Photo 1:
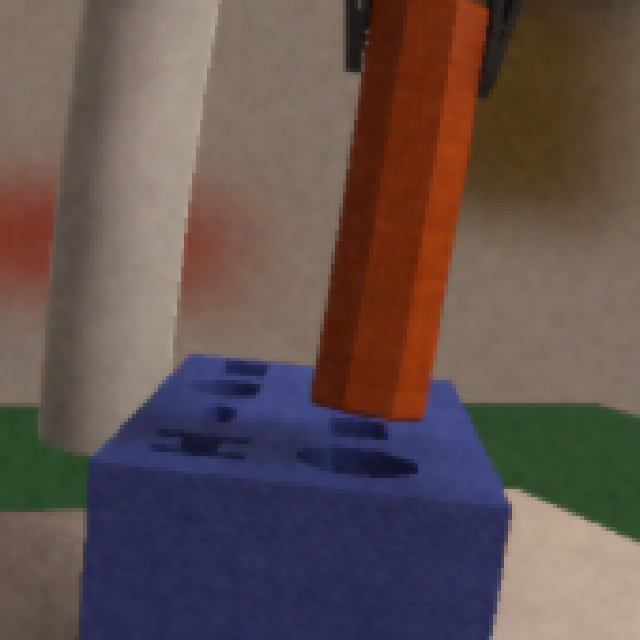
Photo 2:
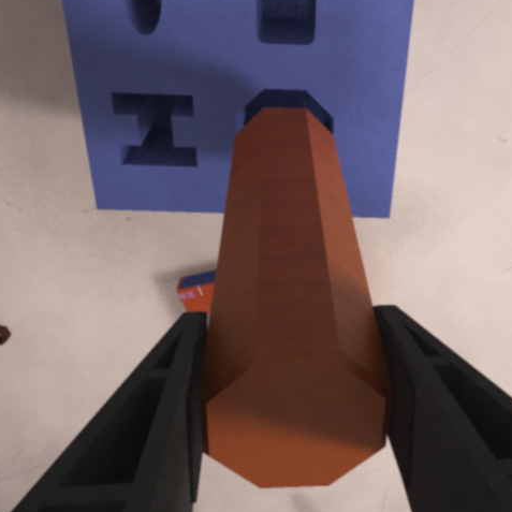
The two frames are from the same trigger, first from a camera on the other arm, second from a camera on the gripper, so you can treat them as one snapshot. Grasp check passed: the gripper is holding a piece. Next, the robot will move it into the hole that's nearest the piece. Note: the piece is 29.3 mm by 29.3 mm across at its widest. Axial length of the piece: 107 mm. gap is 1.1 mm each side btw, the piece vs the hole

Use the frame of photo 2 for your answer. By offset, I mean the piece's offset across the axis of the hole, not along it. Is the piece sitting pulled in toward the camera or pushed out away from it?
Pulled in toward the camera, 0.8 mm.

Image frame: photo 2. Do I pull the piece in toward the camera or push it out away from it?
Push it out away from the camera, 0.8 mm.

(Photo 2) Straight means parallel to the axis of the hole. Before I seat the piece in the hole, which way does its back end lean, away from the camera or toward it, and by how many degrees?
Toward the camera, by 3 degrees.

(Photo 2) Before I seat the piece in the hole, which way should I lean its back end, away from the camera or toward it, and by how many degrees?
Away from the camera, by 3 degrees.

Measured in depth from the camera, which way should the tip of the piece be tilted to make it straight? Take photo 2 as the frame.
Toward the camera

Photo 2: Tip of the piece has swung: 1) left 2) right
1
